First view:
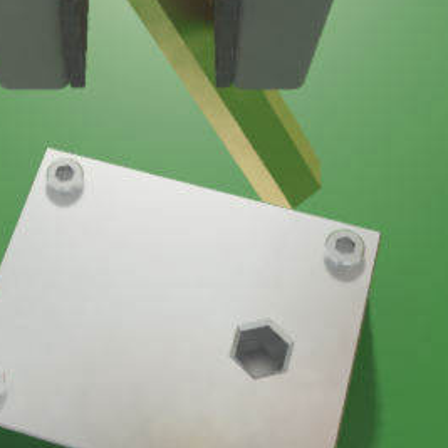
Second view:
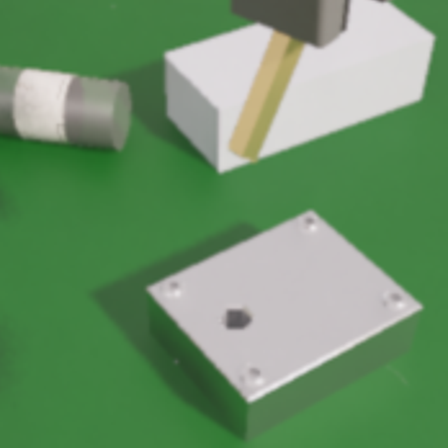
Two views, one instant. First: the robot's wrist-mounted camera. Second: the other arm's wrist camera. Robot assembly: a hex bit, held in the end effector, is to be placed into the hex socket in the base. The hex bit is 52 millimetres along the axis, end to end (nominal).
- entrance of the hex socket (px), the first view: (262, 348)
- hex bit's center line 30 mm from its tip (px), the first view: (194, 27)
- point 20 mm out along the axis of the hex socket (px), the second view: (238, 263)
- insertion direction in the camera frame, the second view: [0.02, 0.58, 0.82]
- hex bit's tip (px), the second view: (242, 153)
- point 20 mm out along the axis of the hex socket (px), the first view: (271, 296)

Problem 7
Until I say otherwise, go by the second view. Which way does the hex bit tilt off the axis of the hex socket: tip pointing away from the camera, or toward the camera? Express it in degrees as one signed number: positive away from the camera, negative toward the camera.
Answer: -16
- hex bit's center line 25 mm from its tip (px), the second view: (287, 43)
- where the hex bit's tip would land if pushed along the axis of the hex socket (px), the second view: (235, 317)
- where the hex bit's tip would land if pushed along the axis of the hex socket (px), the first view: (262, 348)
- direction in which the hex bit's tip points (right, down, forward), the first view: [0.46, 0.59, 0.66]
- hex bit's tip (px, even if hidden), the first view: (292, 182)
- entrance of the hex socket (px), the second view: (235, 317)

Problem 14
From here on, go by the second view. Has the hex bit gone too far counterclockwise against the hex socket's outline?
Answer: Yes

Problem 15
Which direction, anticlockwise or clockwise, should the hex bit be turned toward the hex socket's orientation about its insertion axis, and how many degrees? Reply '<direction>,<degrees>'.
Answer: clockwise,16
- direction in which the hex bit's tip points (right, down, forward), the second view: [-0.34, 0.72, 0.60]

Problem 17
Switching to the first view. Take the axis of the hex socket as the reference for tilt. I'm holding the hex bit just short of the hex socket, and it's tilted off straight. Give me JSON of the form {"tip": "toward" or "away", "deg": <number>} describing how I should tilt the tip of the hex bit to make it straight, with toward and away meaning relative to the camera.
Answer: {"tip": "away", "deg": 2}

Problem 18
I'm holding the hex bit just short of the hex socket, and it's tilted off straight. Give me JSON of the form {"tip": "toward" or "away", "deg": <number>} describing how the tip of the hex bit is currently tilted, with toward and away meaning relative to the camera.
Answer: {"tip": "toward", "deg": 2}
